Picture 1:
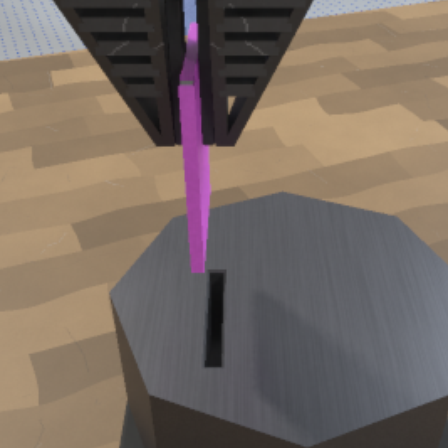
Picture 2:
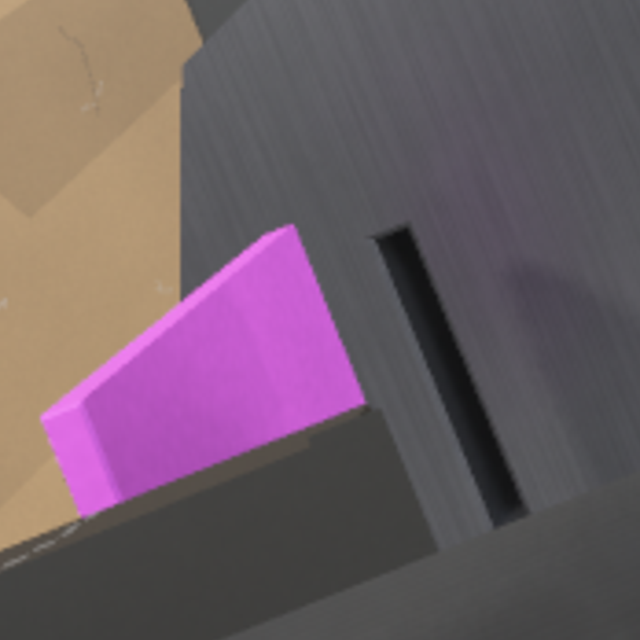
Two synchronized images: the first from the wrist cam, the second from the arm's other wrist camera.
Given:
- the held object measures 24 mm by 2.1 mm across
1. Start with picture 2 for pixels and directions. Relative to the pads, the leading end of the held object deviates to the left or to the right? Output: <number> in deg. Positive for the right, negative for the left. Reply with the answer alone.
0

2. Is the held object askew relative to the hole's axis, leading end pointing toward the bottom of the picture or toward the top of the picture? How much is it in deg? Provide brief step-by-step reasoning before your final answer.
Leading end at [345, 392]
10 mm back along its center line: [301, 453]
If it were straight, that would be at [302, 452]
The difference has a component of 0.4 px toward the bottom of the picture
At about 16.35 px/mm, that's 0.4 / 16.35 = 0.0 mm
Its back end leans asin(0.0 / 10) = 0° that way
Answer: 0 degrees

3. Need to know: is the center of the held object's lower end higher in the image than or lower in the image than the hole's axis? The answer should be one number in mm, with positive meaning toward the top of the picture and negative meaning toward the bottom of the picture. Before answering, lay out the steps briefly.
Leading end at [345, 392], hole at [450, 380]
Gap along the axis ≈ 15.0 mm
Pushed straight in, it lands at [397, 321]
Its miss has a component of 58.7 px toward the top of the picture
Scale that way ≈ 12.73 px/mm
Offset = 58.7 / 12.73 = 4.6 mm
Answer: 4.6

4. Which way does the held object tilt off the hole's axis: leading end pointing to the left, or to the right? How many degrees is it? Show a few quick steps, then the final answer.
Leading end at [345, 392]
10 mm back along its center line: [301, 453]
If it were straight, that would be at [302, 452]
The difference has a component of 0.2 px to the left
At about 16.35 px/mm, that's 0.2 / 16.35 = 0.0 mm
Its back end leans asin(0.0 / 10) = 0° that way
Answer: 0 degrees

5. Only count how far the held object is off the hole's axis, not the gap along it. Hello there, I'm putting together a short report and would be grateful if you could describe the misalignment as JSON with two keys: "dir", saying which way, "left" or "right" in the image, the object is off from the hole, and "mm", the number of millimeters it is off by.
{"dir": "left", "mm": 4.2}

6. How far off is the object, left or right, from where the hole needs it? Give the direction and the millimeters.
4.2 mm left
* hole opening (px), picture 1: [215, 314]
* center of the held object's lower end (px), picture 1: [201, 229]
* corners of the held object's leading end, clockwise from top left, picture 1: [199, 191], [210, 191], [204, 273], [191, 273]
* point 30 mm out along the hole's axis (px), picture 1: [209, 172]
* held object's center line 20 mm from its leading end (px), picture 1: [196, 125]
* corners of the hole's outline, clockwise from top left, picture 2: [373, 241], [407, 227], [527, 518], [493, 532]
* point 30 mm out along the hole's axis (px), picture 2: [348, 568]
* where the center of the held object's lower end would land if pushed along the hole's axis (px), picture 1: [204, 293]
